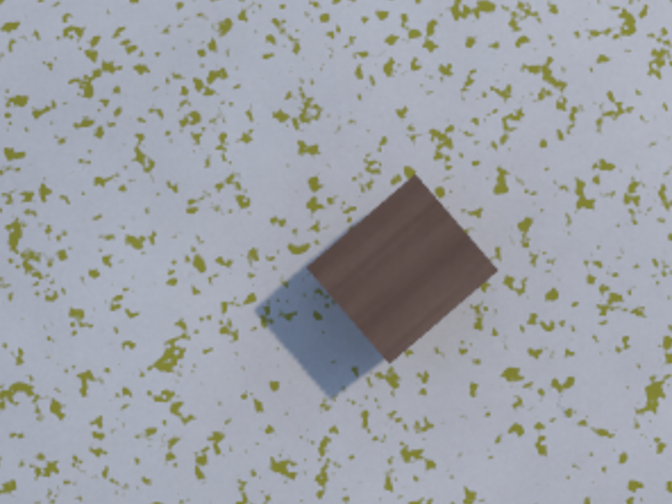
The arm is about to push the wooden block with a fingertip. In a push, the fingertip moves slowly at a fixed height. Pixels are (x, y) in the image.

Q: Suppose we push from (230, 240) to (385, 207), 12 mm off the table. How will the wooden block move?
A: It slides, and turns clockwise by about 25° (seen from above).
